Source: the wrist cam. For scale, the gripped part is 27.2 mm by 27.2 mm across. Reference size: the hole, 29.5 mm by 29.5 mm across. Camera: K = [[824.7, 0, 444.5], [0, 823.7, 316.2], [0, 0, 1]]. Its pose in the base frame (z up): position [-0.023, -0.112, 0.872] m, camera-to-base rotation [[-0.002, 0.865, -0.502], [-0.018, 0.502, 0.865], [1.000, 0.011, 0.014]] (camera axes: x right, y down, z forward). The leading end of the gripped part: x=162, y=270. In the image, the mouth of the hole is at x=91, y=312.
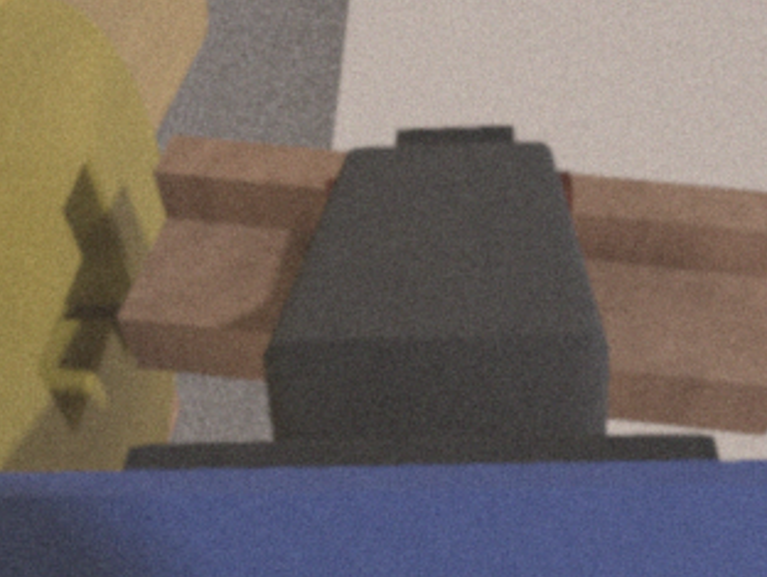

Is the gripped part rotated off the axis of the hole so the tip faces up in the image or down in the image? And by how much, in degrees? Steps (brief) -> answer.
Tip at x=162, y=270
50 mm back along its center line: x=512, y=306
If it were straight, that would be at x=512, y=274
The difference has a component of 32.2 px down in the image
At about 7.06 px/mm, that's 32.2 / 7.06 = 4.6 mm
Its rear end leans asin(4.6 / 50) = 5° that way, so its tip points up in the image
Answer: 5° up
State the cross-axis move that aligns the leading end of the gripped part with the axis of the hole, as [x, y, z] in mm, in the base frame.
[7.3, -0.4, 0.0]
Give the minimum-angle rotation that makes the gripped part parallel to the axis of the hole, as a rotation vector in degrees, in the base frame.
[0, -6, 0]
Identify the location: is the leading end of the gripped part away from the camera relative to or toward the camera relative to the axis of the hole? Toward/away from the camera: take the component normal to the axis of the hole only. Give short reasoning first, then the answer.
Tip at x=162, y=270, hole at x=91, y=312
Gap along the axis ≈ 8.2 mm
Pushed straight in, it lands at x=104, y=269
Its miss has a component of 12.2 px away from the camera
Scale that way ≈ 2.91 px/mm
Offset = 12.2 / 2.91 = 4.2 mm
Answer: away
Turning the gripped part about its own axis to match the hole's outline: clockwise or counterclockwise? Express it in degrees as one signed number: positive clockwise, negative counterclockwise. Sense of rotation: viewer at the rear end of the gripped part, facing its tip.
0
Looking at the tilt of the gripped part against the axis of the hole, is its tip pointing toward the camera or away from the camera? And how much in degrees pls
3° away
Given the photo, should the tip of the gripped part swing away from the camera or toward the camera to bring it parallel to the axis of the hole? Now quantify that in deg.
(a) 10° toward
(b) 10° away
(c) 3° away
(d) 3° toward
d
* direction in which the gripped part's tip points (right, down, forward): [-0.99, -0.10, 0.04]
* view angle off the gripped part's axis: 68°
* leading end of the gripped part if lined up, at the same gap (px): x=151, y=312
